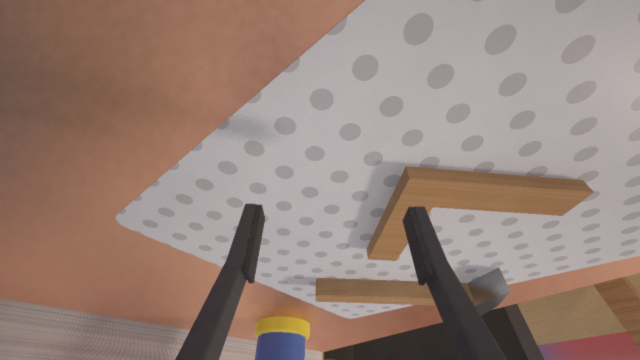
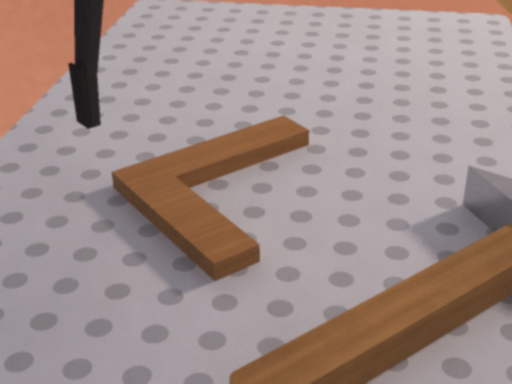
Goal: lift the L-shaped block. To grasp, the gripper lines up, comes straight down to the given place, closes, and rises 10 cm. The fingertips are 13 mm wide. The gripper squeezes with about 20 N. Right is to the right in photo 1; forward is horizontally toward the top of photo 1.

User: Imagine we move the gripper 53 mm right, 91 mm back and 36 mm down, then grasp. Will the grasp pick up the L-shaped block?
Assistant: Yes

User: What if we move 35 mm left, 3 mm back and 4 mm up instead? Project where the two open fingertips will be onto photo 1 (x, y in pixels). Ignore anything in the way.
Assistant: (197, 220) and (339, 222)

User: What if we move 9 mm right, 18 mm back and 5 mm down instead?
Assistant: (285, 222) and (412, 224)

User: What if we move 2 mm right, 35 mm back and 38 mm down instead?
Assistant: (282, 197) and (384, 199)

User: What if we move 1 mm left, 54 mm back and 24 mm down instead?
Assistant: (279, 228) and (379, 229)

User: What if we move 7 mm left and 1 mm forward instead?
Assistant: (249, 210) and (391, 212)

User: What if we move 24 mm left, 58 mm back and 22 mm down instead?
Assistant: (249, 234) and (348, 235)

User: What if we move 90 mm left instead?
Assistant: (92, 210) and (234, 213)
